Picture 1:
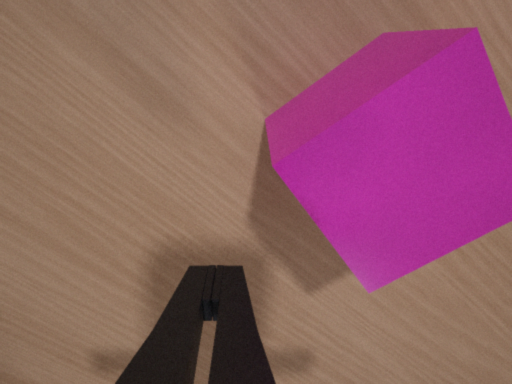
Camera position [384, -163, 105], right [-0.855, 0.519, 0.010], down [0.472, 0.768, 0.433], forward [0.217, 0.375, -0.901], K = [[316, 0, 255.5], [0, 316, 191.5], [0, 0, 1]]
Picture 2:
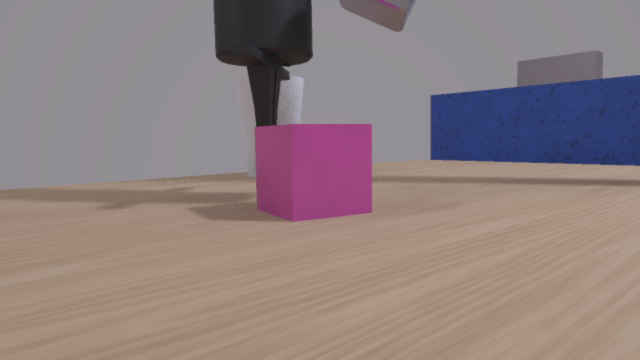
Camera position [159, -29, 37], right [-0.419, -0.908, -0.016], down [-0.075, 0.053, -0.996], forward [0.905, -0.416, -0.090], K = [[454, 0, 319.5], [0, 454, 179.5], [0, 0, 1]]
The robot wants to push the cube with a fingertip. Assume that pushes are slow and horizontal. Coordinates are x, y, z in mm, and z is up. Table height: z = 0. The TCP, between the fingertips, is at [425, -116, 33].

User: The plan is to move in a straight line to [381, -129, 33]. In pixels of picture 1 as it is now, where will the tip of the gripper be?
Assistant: [336, 165]

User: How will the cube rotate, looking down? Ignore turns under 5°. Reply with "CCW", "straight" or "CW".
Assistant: CW
